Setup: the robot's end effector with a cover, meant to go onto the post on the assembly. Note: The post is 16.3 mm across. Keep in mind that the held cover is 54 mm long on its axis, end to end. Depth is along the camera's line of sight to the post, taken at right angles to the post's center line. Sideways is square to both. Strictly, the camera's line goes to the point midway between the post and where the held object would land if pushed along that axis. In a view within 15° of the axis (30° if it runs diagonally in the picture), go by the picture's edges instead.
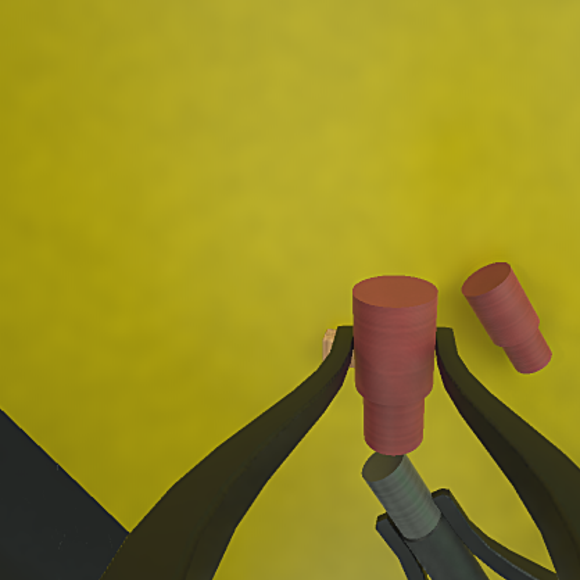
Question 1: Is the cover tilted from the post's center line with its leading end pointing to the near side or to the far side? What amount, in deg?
far side, 15°

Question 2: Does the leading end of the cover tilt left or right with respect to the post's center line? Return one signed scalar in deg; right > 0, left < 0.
-25

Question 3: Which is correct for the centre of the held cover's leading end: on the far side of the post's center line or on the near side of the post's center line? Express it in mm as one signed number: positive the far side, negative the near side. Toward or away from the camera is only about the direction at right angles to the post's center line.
1.8

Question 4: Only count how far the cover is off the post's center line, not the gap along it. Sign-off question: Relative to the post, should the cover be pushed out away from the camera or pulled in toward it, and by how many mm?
In toward the camera, 1.8 mm
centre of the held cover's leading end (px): [393, 435]
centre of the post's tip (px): [382, 462]
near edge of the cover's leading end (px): [403, 455]
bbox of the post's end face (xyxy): [361, 444, 403, 481]
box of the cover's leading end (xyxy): [363, 416, 423, 456]
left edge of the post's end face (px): [362, 477]
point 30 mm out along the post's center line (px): [337, 394]
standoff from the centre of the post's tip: 5.0 mm
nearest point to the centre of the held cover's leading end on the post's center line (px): [375, 451]
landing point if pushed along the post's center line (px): [400, 445]
